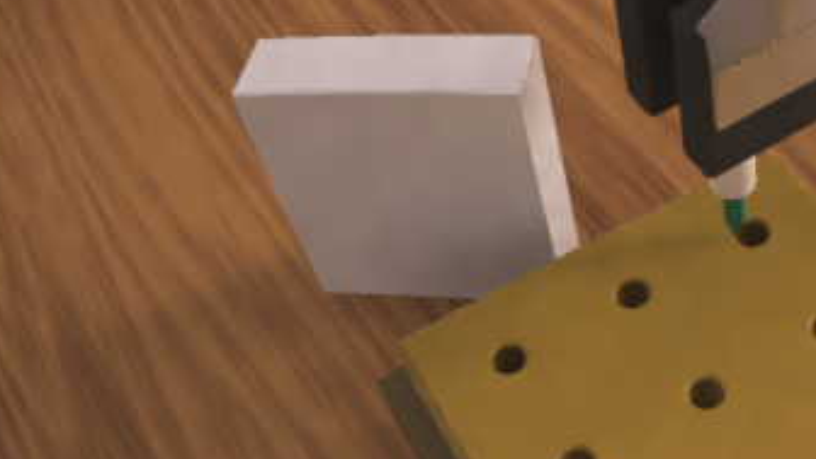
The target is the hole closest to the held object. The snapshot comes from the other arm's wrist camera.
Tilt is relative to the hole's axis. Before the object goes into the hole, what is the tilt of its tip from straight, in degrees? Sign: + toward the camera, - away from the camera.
-4°
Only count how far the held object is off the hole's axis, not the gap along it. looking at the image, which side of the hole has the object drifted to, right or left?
left
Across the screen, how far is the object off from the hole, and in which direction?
3.3 mm to the left
